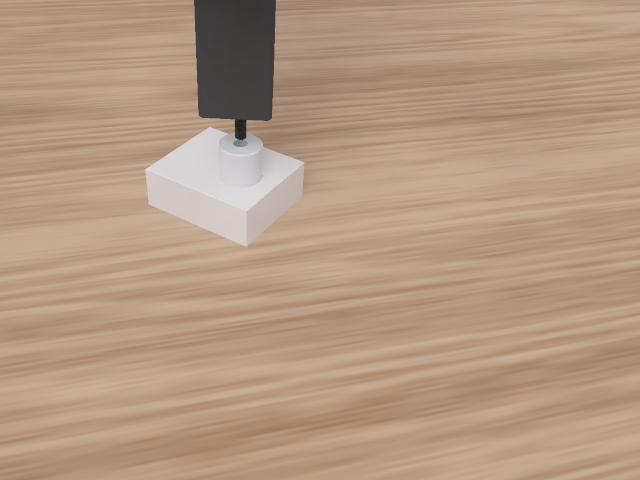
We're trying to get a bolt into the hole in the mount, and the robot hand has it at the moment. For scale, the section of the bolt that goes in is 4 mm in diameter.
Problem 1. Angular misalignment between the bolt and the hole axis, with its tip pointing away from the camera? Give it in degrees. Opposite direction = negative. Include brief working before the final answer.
If it were straight, the bolt would be seen about 59° from end-on
It's seen about 59° from end-on
Its rear end leans 59 - 59 = 0°
So: 0
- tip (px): [240, 137]
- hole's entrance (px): [240, 143]
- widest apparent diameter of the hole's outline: 15 px
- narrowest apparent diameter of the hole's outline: 8 px
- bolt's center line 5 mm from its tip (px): [240, 124]
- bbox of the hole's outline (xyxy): [233, 139, 247, 147]
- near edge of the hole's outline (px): [240, 147]
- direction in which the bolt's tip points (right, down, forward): [-0.07, 0.79, 0.61]
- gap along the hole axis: 2.5 mm
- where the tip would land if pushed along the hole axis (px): [240, 143]
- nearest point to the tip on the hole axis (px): [240, 137]
